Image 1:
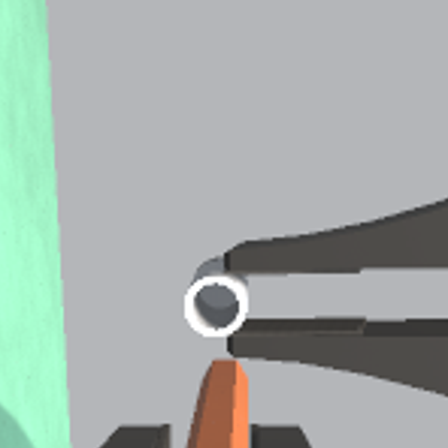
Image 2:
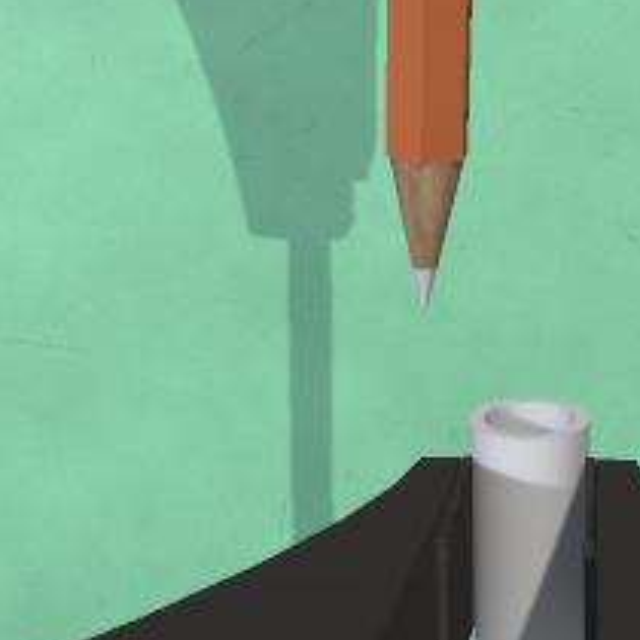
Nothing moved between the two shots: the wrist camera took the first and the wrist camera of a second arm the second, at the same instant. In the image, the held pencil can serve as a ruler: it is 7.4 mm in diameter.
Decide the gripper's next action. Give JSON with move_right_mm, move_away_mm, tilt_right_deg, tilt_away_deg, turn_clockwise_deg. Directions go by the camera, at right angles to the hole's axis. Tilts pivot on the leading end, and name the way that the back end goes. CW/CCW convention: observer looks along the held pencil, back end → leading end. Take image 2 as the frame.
{"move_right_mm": 9.2, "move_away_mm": 1.1, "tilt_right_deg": -3, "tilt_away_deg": 1, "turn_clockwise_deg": 0}
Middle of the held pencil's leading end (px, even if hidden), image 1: [226, 368]
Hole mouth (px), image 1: [215, 306]
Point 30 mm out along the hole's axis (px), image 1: [209, 332]
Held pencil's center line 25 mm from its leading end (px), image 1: [224, 390]
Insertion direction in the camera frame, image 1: [0.02, -0.15, 0.99]
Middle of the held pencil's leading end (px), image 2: [424, 302]
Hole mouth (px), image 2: [529, 417]
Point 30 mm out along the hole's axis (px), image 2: [528, 83]
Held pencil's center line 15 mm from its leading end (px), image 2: [427, 130]
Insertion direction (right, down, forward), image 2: [-0.01, 0.94, 0.34]
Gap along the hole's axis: 11.3 mm
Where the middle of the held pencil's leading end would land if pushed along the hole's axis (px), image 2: [427, 423]
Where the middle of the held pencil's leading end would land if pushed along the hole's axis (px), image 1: [228, 357]
